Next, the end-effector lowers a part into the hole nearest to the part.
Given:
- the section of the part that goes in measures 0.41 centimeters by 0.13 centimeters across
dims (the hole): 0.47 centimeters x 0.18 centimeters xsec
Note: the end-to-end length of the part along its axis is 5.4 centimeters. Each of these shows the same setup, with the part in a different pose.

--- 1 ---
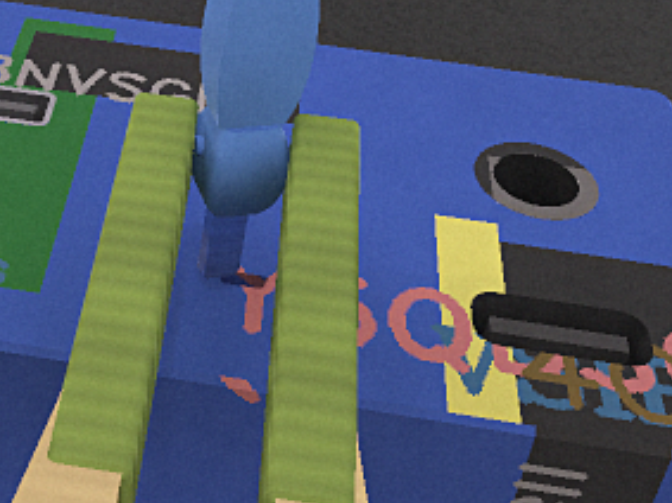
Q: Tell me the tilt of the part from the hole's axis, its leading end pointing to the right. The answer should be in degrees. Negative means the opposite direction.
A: -1
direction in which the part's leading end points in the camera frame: [-0.09, 0.84, 0.54]

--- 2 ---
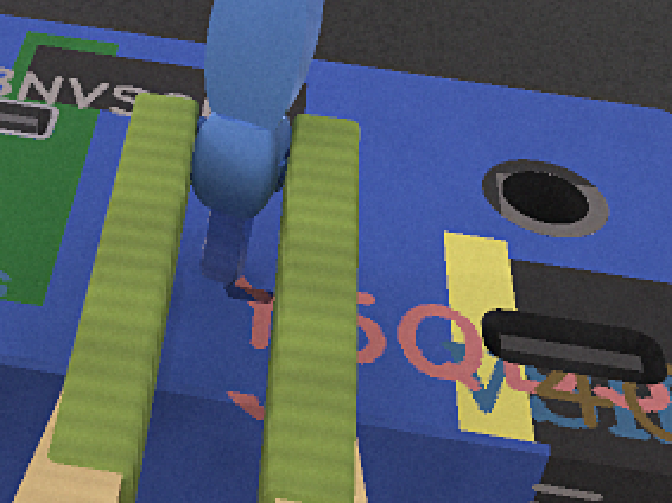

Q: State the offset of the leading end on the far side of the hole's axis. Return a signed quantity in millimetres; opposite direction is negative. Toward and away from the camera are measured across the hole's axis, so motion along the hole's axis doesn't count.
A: +1

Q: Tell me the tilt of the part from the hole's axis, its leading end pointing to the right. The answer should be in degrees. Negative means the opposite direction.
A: -1
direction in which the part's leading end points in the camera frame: [-0.11, 0.86, 0.49]

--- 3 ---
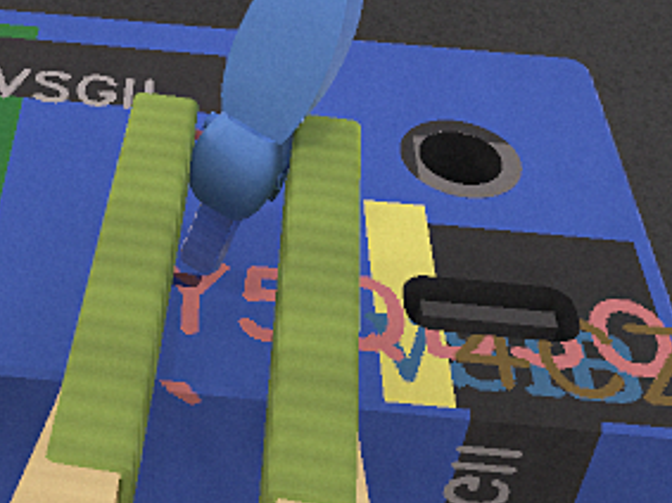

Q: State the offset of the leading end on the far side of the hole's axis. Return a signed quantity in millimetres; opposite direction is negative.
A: 0

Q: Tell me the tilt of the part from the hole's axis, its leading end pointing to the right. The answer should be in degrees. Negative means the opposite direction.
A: -13
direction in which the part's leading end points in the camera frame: [-0.27, 0.78, 0.56]

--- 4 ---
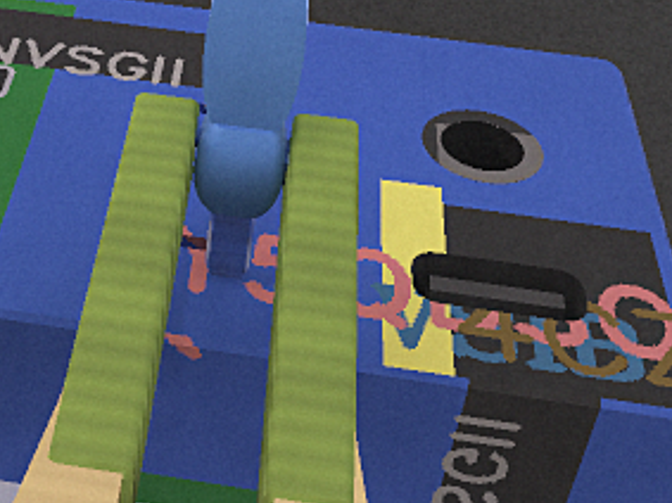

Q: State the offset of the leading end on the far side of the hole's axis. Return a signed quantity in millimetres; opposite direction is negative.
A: -4

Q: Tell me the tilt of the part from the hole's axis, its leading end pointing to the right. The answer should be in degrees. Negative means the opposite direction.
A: 0
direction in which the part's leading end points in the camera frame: [-0.05, 0.83, 0.55]
